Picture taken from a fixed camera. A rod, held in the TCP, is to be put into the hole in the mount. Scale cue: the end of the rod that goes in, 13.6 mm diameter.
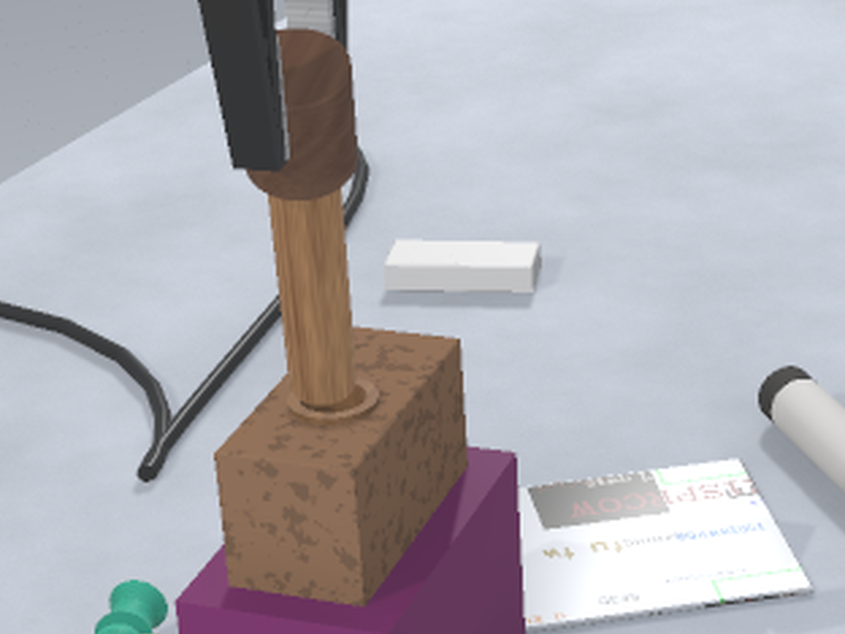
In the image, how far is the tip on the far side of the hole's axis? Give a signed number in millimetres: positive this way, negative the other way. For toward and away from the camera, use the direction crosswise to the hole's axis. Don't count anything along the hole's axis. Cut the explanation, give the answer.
-23.9
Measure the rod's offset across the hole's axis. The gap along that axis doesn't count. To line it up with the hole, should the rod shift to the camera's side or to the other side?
the other side
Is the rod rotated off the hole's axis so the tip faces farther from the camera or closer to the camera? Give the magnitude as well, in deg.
24° farther
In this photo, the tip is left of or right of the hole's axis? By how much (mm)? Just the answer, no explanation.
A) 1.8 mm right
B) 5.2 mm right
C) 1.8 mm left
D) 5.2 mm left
C
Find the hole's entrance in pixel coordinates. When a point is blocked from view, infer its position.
[333, 397]
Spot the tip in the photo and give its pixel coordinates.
[323, 384]
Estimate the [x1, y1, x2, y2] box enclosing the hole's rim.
[299, 381, 366, 412]
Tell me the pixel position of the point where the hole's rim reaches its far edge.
[331, 381]
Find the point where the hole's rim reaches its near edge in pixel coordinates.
[334, 412]
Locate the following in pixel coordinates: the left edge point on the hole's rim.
[299, 400]
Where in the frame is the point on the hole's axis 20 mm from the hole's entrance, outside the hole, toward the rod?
[325, 311]
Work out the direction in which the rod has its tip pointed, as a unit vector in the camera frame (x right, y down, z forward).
[0.02, 0.62, 0.78]
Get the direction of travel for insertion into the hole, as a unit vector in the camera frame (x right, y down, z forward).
[0.05, 0.88, 0.47]
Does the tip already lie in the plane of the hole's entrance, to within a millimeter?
No
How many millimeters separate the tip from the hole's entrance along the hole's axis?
15.2 mm
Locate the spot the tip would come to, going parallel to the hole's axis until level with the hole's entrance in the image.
[329, 451]
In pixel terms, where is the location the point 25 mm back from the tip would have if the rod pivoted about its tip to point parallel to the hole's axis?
[313, 271]
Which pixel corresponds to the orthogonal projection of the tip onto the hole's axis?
[327, 332]
